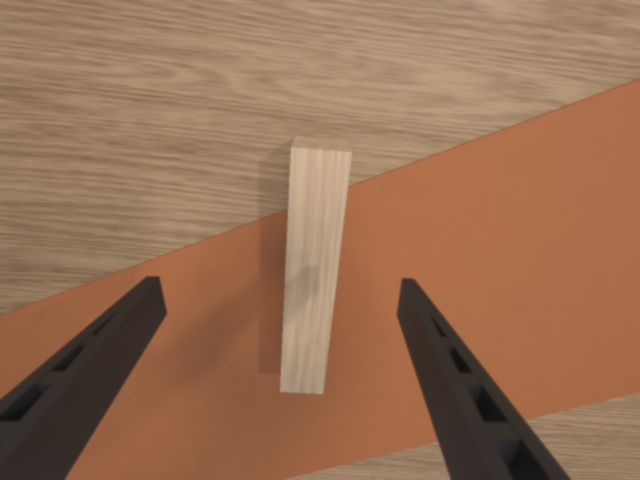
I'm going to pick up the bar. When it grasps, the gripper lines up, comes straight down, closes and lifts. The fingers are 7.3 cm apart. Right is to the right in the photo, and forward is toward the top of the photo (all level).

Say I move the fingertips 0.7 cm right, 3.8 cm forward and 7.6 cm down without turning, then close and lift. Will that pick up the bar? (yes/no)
yes

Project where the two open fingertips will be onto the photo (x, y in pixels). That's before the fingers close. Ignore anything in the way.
(229, 133) and (386, 135)
